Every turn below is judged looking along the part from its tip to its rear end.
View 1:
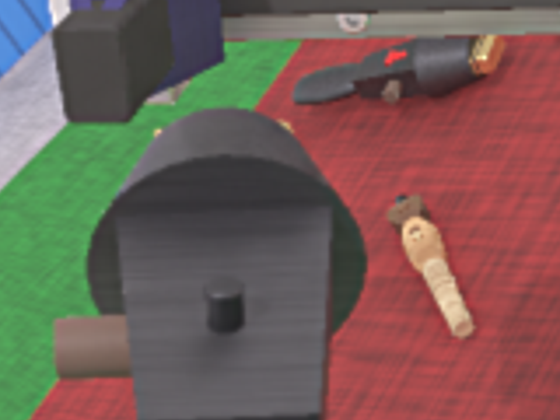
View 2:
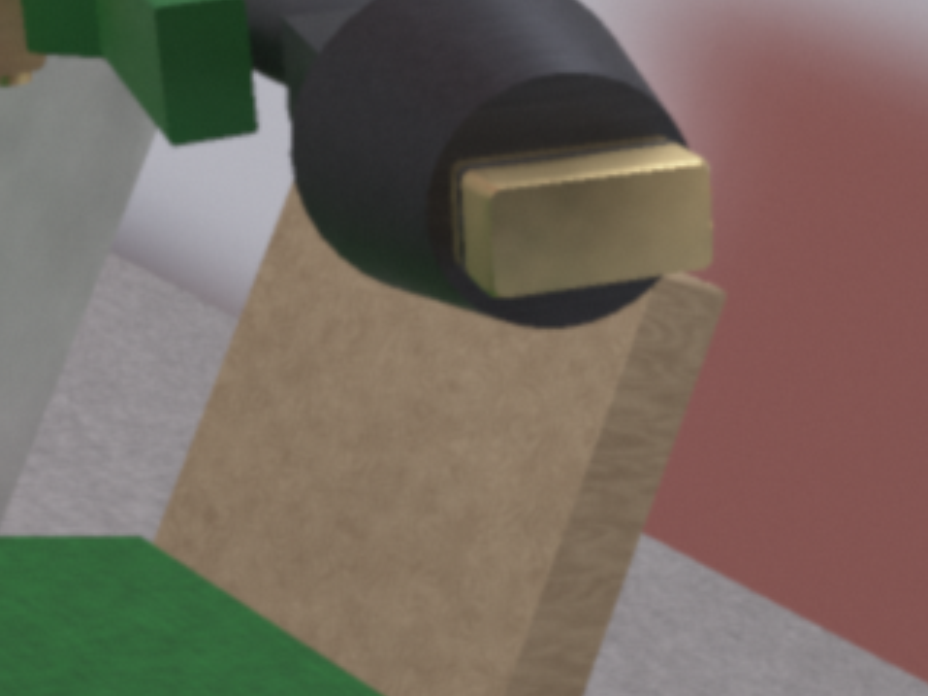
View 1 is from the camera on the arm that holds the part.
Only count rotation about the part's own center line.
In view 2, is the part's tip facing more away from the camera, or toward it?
toward
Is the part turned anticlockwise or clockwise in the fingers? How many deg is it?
3° clockwise
